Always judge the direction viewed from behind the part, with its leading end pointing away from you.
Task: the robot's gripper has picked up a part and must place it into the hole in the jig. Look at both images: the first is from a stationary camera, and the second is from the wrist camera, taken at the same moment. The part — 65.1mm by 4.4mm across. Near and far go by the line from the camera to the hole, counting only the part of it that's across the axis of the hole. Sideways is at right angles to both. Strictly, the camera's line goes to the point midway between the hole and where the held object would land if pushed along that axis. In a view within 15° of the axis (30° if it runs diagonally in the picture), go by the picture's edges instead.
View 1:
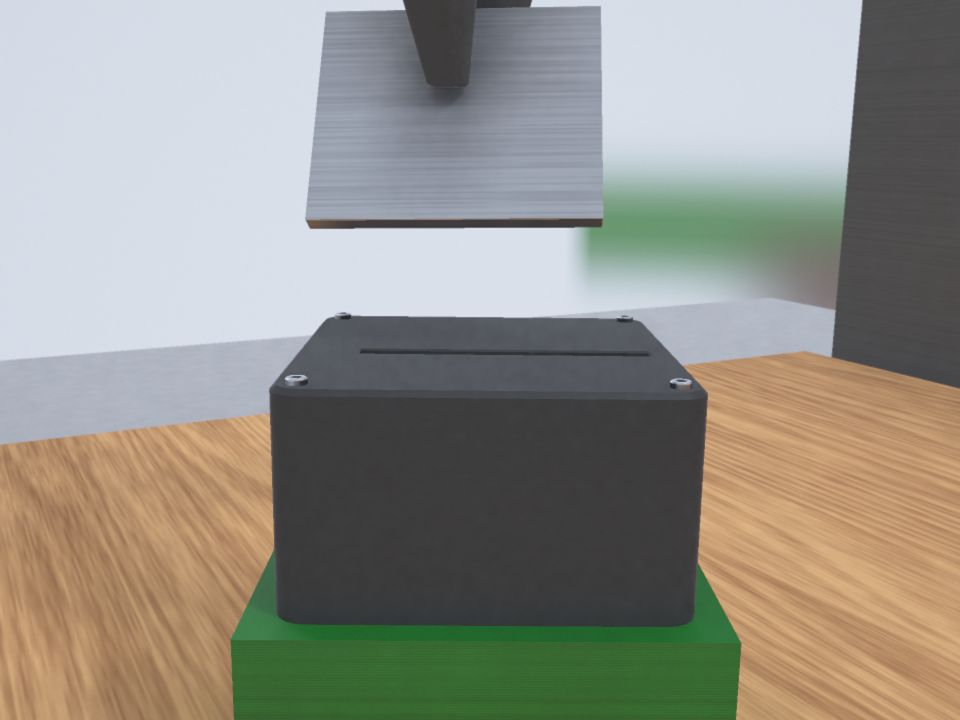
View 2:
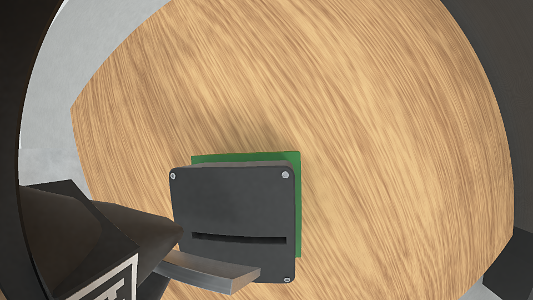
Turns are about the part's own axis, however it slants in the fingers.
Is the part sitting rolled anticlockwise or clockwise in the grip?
Anticlockwise
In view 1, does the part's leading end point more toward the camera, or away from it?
Toward
